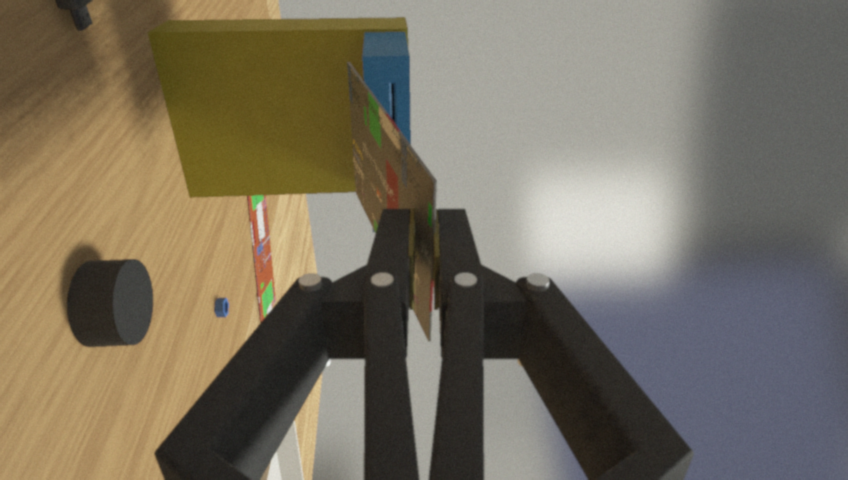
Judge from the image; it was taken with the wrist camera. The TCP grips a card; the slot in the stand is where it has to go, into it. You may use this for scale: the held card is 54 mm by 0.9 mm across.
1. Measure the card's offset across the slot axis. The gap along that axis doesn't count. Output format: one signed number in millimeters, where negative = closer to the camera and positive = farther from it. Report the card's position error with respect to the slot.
-10.0
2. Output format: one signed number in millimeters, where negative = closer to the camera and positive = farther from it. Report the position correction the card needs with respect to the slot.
10.0
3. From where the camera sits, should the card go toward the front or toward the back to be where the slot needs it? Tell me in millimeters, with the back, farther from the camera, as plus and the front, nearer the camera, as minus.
+10.0 mm
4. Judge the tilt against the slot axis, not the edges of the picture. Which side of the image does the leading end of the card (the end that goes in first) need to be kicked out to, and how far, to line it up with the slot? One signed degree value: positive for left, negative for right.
-16°
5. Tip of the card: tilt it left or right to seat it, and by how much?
Right by 16°
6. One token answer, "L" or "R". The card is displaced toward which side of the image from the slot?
L
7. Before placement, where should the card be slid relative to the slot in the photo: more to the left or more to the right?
It should be slid more to the right.
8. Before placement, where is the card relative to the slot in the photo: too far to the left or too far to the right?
It's too far to the left.
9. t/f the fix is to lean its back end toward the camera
true
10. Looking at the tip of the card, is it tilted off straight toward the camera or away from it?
Toward
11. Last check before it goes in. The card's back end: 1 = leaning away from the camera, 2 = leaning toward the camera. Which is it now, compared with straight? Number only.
1
